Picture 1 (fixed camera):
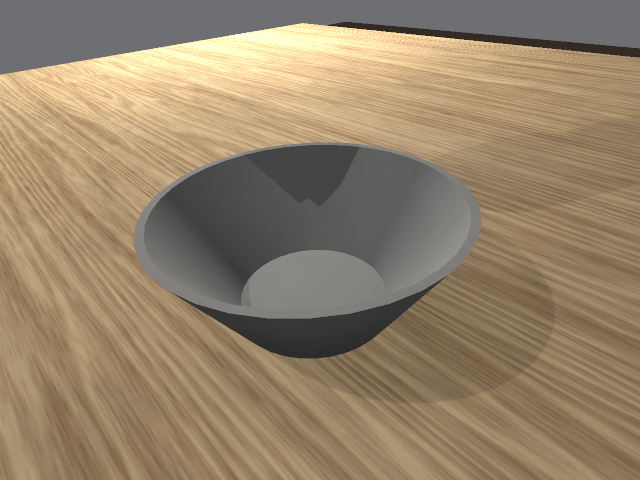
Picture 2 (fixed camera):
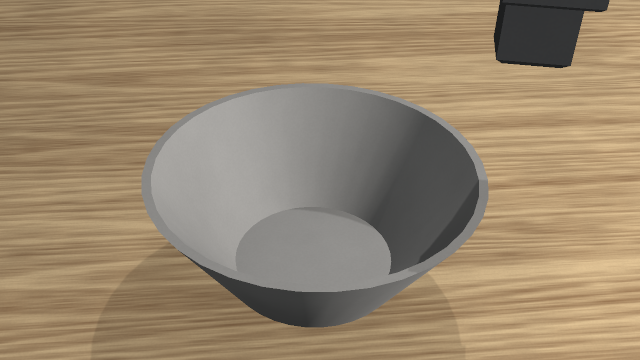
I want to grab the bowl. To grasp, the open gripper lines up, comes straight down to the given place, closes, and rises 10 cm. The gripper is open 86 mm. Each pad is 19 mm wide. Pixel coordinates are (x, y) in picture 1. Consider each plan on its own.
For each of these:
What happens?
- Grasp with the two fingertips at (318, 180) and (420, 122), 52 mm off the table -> The fingers miss it, and close on air.
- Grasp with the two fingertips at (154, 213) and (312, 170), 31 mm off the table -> A finger hits the bowl on the way in.
